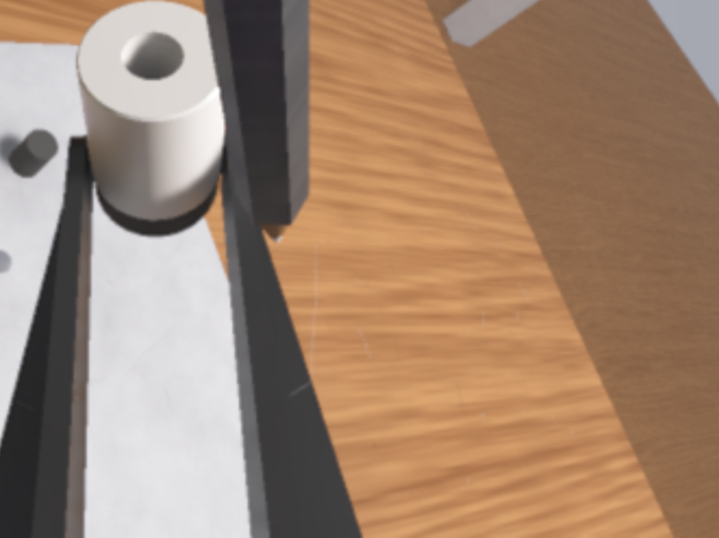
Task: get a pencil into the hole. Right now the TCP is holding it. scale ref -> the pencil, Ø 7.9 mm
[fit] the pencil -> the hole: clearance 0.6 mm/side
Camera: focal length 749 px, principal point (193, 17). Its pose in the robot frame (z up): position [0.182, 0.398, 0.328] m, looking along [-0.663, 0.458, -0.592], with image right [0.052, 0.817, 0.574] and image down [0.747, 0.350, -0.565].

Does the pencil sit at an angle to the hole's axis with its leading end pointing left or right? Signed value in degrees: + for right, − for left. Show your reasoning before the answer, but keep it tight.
Leading end at (276, 239)
30 mm back along its center line: (265, 111)
If it were straight, that would be at (310, 93)
The difference has a component of 45.0 px left
At about 11.07 px/mm, that's 45.0 / 11.07 = 4.1 mm
Its tail end leans asin(4.1 / 30) = 8° that way, so its leading end points right
=> 8

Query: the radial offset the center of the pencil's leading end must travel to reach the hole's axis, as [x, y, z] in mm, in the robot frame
[-29.2, -12.0, -8.1]

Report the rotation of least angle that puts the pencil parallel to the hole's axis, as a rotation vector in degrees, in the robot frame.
[-8, -2, -2]

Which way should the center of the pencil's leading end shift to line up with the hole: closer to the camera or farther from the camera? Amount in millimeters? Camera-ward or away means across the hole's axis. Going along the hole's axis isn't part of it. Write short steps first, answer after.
Leading end at (276, 239), hole at (153, 55)
Gap along the axis ≈ 0.2 mm
Pushed straight in, it lands at (276, 239)
Its miss has a component of 173.4 px closer to the camera
Scale that way ≈ 6.37 px/mm
Offset = 173.4 / 6.37 = 27.2 mm
=> Farther, 27.2 mm

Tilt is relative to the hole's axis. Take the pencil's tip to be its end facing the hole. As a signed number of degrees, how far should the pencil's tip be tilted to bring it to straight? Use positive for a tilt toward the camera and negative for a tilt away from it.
+4°

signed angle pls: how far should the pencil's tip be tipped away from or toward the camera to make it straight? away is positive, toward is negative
-4°
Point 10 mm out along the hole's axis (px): (151, 9)
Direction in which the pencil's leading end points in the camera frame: [0.12, 0.61, 0.78]
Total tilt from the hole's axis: 9°
